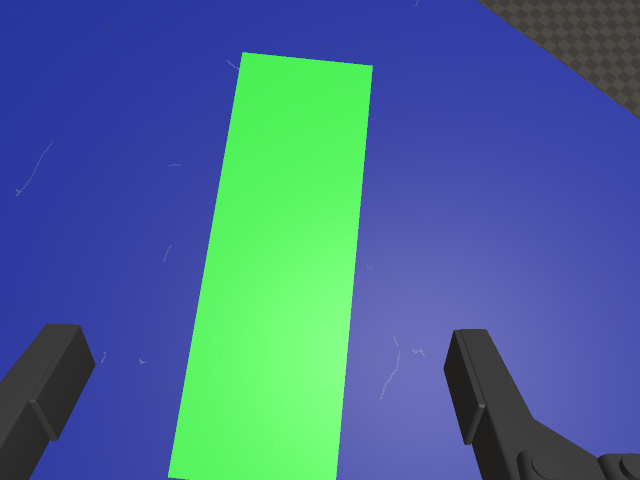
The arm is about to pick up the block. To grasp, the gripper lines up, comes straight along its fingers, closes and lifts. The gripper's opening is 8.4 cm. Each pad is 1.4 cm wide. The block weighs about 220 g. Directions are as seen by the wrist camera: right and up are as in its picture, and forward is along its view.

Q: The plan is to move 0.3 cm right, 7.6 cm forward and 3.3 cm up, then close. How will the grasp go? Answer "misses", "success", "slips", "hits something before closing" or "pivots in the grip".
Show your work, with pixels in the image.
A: Open fingertips: [193, 217] and [403, 221]
Their height above the table: 1.3 cm
Way in: clear.
The fingers overlap it by 3.7 cm from their tips.
Width at the pads: 5.3 cm
Once gripped, the pads press on it about 5° from head-on.
Weight: about 220 g
Center of mass: [285, 256]
The pads can hold that.
Answer: success
